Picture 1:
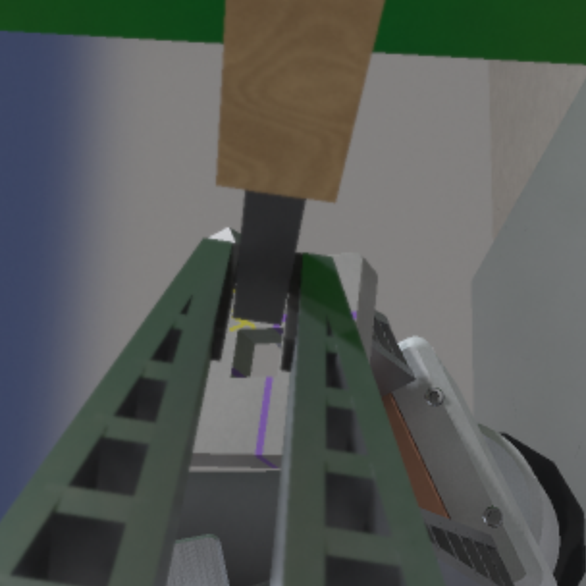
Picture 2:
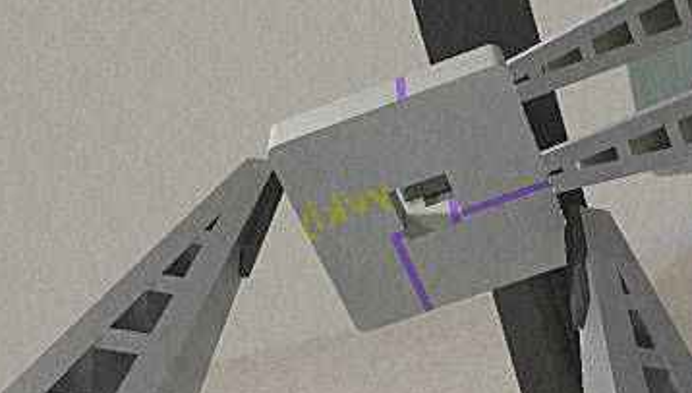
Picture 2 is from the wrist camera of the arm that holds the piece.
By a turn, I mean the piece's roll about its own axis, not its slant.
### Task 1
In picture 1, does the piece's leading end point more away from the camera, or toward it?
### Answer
toward
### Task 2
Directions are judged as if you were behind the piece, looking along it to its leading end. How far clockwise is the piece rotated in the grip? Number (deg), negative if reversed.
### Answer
-28
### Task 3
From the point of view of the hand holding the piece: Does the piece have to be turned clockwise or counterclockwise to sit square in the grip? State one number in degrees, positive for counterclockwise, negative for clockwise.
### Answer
-28
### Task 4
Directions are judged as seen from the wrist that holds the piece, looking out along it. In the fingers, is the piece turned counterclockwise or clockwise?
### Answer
counterclockwise
